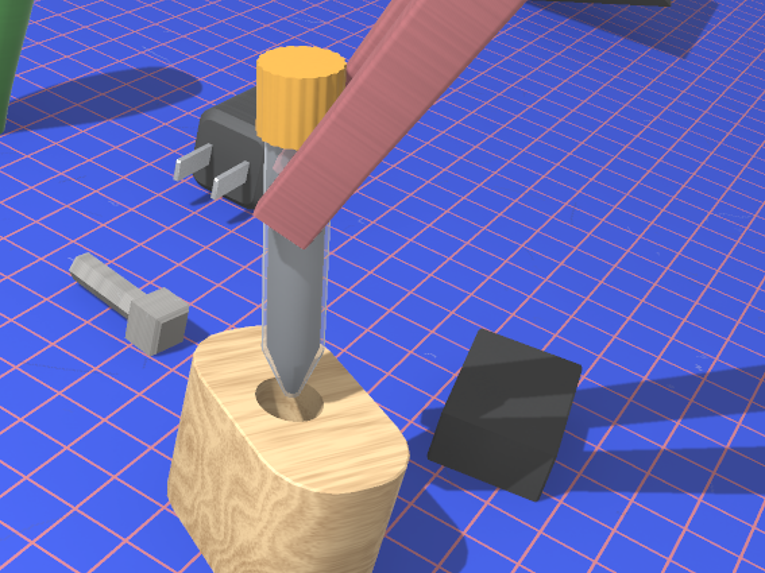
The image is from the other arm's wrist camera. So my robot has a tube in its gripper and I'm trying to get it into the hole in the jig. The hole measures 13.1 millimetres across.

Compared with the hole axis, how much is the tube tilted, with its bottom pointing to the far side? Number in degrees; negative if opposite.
0
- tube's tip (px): [291, 393]
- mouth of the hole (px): [289, 399]
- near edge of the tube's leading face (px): [290, 397]
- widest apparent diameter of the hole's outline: 70 px
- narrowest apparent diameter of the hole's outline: 42 px
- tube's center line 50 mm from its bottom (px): [298, 152]
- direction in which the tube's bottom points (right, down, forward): [-0.01, 0.86, 0.50]
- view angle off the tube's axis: 54 degrees
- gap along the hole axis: 0 mm
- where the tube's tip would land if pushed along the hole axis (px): [291, 394]
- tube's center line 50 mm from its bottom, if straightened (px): [351, 160]
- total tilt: 10 degrees
